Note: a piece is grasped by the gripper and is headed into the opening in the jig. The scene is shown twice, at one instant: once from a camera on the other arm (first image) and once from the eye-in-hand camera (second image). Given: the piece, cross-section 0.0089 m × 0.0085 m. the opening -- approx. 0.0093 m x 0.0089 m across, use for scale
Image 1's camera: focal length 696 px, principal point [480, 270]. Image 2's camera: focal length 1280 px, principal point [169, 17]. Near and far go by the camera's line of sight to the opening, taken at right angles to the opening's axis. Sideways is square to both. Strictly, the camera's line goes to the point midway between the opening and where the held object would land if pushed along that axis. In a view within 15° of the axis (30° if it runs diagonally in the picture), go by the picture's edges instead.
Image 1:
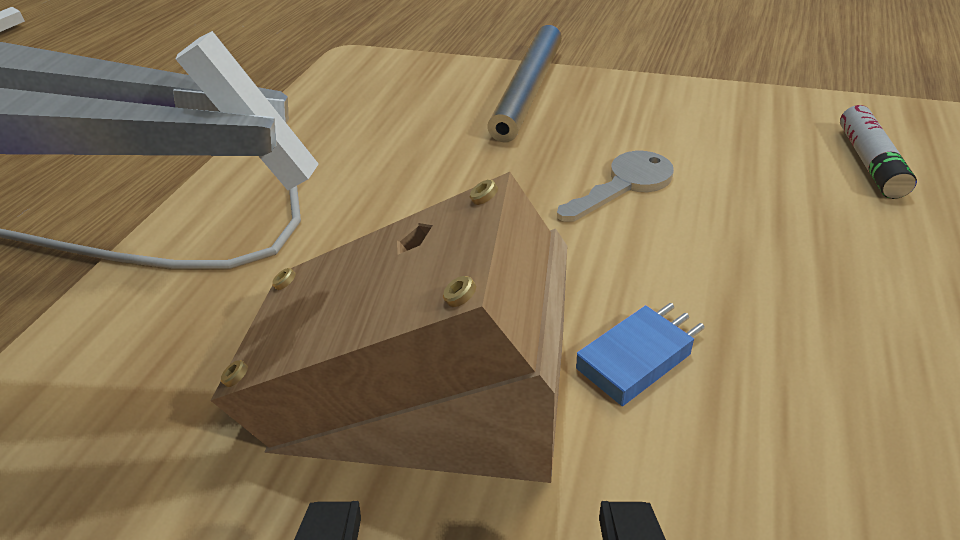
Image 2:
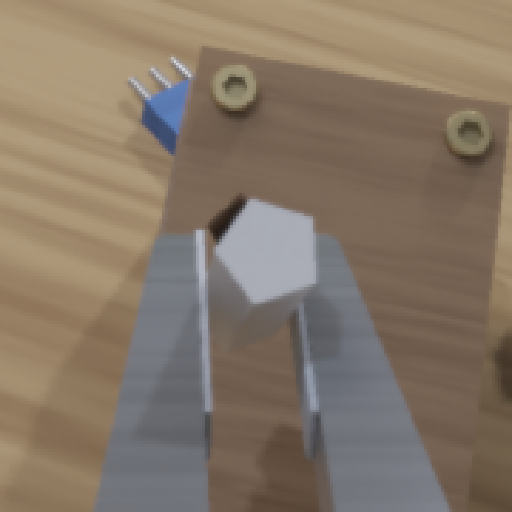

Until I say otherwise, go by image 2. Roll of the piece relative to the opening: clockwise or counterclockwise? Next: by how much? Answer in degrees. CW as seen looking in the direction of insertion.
Counterclockwise, 11 deg
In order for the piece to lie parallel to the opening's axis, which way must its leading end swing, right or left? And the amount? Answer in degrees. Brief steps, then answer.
Leading end at [237, 311]
30 mm back along its center line: [265, 257]
If it were straight, that would be at [262, 271]
The difference has a component of 3.7 px right
At about 11.53 px/mm, that's 3.7 / 11.53 = 0.3 mm
Its tail end leans asin(0.3 / 30) = 1° that way, so its leading end points left
So: Right, 1 deg
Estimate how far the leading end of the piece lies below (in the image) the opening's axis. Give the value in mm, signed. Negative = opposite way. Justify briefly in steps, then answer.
Leading end at [237, 311], opening at [245, 234]
Gap along the axis ≈ 24.6 mm
Pushed straight in, it lands at [223, 334]
Its miss has a component of 99.6 px toward the bottom of the picture
Scale that way ≈ 7.89 px/mm
Offset = 99.6 / 7.89 = 12.6 mm
So: +12.6
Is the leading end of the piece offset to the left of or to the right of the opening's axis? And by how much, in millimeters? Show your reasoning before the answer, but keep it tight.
Leading end at [237, 311], opening at [245, 234]
Gap along the axis ≈ 24.6 mm
Pushed straight in, it lands at [223, 334]
Its miss has a component of 24.5 px left
Scale that way ≈ 7.78 px/mm
Offset = 24.5 / 7.78 = 3.1 mm
So: Left, 3.1 mm
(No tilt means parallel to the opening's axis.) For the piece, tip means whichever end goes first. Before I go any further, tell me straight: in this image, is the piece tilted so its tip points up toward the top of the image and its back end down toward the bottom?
No
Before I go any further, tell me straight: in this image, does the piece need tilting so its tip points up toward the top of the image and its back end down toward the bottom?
Yes
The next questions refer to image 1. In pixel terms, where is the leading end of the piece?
[301, 176]
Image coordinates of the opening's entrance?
[413, 237]
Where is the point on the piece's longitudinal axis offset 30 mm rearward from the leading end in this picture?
[204, 59]
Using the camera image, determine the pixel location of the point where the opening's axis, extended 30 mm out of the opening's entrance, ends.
[328, 134]
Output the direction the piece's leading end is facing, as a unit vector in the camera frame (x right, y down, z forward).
[0.50, 0.69, 0.53]
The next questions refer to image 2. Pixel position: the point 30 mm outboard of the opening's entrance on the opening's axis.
[267, 186]
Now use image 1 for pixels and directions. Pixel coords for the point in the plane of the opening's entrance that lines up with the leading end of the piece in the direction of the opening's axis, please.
[370, 254]
